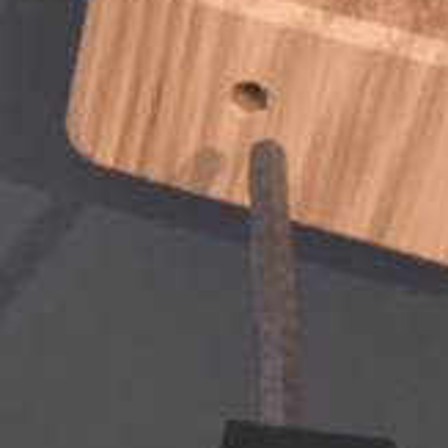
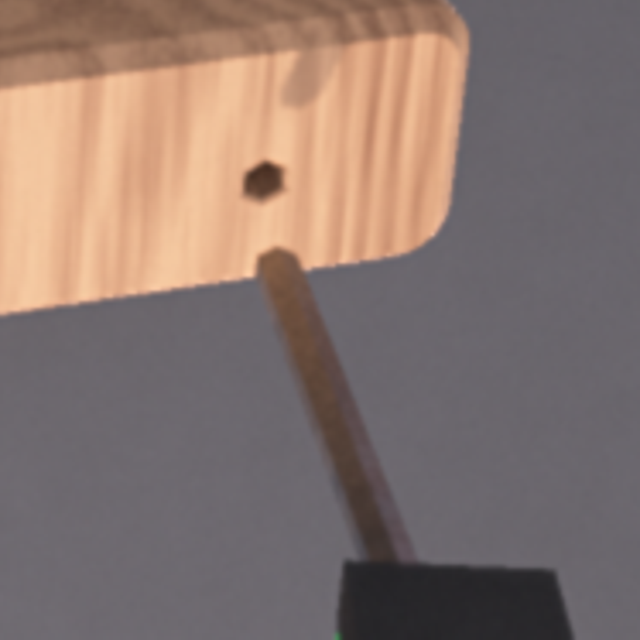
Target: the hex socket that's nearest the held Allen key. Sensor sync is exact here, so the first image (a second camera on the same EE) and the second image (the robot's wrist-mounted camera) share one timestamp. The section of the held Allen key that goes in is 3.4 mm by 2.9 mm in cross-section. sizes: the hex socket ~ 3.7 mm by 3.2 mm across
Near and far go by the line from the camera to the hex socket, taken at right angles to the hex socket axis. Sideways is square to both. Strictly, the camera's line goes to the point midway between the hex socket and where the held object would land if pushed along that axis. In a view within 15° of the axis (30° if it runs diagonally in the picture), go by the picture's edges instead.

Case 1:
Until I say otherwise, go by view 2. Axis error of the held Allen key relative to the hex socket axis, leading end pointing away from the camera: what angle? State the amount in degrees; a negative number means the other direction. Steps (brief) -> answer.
Leading end at (275, 263)
20 mm back along its center line: (350, 461)
If it were straight, that would be at (392, 468)
The difference has a component of 23.7 px closer to the camera
At about 11.04 px/mm, that's 23.7 / 11.04 = 2.1 mm
Its rear end leans asin(2.1 / 20) = 6° that way, so its leading end points farther from the camera
Answer: 6

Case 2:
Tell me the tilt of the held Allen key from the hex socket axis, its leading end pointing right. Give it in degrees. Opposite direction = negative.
6

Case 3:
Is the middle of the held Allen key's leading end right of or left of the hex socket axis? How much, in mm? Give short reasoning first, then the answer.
Leading end at (275, 263), hex socket at (265, 182)
Gap along the axis ≈ 7.8 mm
Pushed straight in, it lands at (235, 194)
Its miss has a component of 31.6 px left
Scale that way ≈ 13.64 px/mm
Offset = 31.6 / 13.64 = 2.3 mm
Answer: left, 2.3 mm
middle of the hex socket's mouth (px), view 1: (248, 99)
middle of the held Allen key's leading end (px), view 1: (266, 151)
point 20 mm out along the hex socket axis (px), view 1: (222, 240)
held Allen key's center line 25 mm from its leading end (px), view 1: (277, 373)
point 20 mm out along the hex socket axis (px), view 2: (376, 370)
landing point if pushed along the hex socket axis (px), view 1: (275, 99)
